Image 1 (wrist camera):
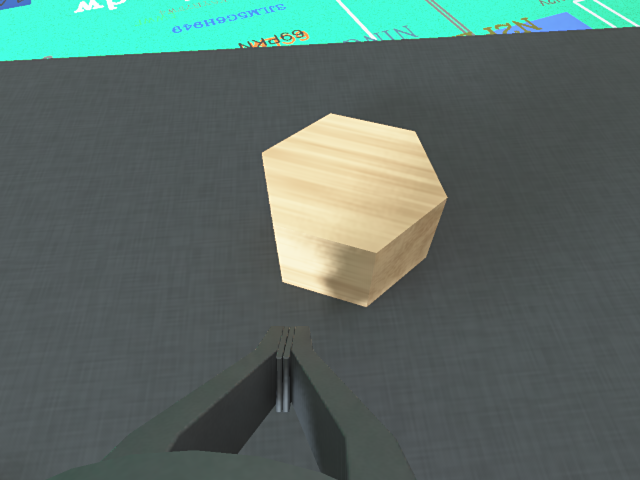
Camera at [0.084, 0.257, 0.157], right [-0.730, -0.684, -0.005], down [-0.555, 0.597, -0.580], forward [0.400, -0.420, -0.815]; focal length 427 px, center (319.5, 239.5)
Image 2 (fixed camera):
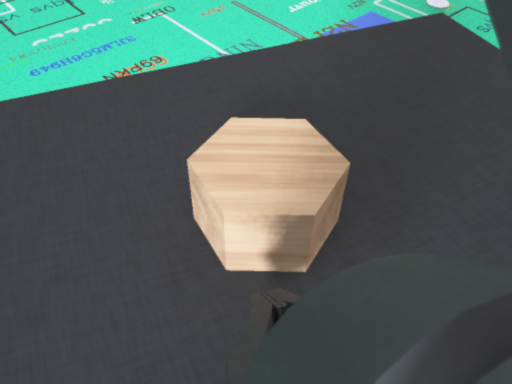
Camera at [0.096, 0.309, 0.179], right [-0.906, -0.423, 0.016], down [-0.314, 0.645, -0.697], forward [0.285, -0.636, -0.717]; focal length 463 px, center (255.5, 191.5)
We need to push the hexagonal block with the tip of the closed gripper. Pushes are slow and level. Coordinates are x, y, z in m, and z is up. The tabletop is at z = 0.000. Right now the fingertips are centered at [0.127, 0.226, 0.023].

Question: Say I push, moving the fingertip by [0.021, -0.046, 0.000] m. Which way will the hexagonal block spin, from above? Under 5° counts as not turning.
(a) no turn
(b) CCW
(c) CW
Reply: a

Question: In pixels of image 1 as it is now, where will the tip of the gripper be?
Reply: [335, 230]

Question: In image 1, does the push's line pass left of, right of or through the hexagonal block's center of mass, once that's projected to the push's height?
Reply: Through it

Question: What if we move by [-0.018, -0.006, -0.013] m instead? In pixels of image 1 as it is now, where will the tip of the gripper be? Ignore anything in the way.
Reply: [342, 386]

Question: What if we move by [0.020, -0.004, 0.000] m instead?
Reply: [257, 303]
